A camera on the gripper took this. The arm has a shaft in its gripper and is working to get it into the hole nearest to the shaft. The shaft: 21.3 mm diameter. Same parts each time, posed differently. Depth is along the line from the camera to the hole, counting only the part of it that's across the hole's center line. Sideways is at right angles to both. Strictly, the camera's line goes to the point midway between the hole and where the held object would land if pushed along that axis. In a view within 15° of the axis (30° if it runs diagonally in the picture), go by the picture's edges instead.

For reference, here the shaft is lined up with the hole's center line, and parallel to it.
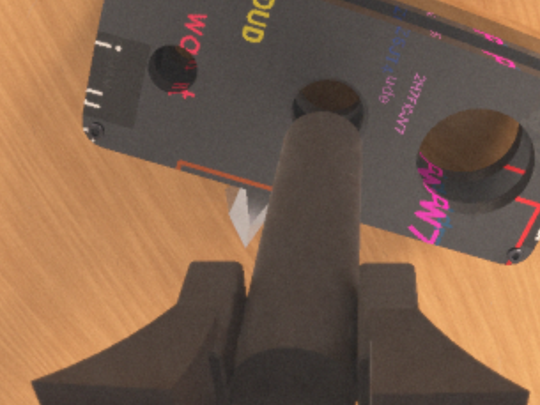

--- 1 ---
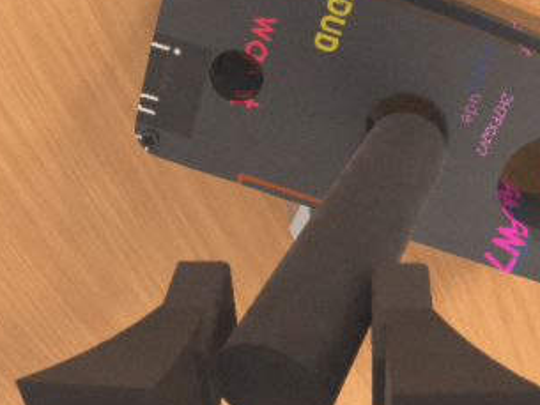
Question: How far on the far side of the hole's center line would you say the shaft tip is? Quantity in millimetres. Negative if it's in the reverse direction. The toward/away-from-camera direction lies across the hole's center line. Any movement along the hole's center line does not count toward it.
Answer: 1.6

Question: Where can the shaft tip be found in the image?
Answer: (407, 149)

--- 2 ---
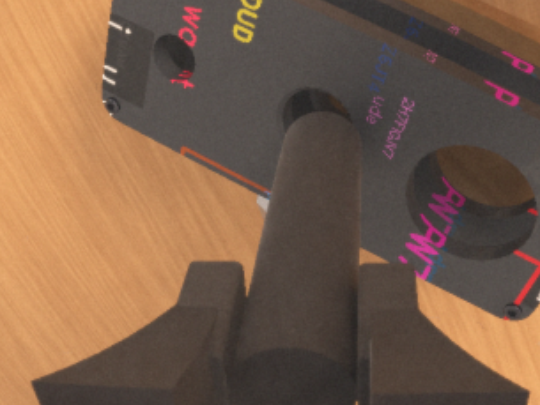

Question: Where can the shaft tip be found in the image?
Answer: (322, 147)

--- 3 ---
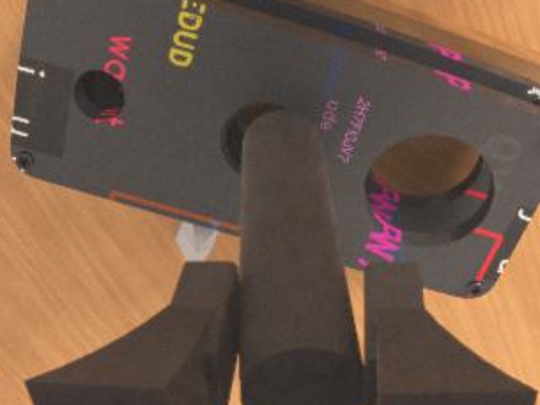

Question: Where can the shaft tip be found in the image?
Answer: (282, 146)

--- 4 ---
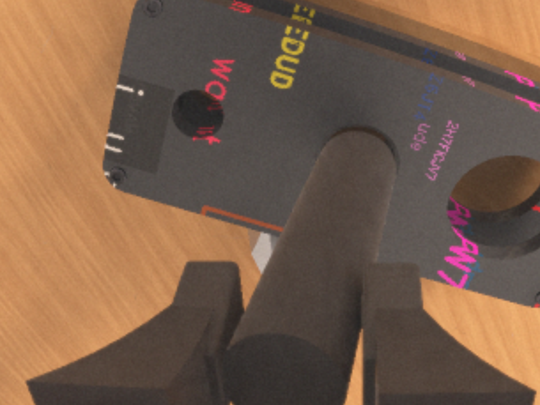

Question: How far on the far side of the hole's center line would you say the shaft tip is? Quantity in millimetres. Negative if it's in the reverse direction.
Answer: -4.3

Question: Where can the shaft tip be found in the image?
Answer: (356, 168)

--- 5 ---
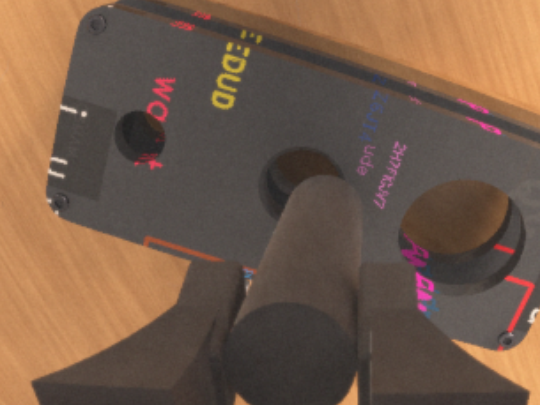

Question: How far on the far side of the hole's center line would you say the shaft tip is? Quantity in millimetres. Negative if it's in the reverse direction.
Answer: 5.0

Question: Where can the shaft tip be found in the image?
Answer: (324, 212)

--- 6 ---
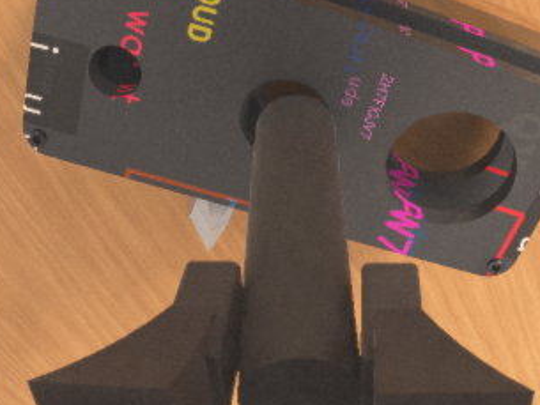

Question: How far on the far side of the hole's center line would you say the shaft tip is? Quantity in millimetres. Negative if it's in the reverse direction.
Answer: 1.7

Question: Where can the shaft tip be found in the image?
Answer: (296, 130)

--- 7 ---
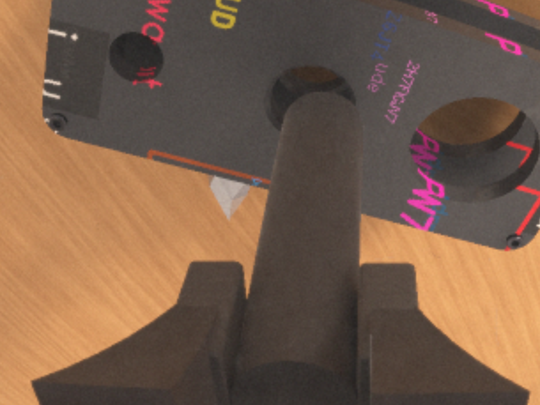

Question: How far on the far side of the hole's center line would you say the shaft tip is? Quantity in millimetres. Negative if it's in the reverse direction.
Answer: 4.6

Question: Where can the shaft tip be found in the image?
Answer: (323, 127)
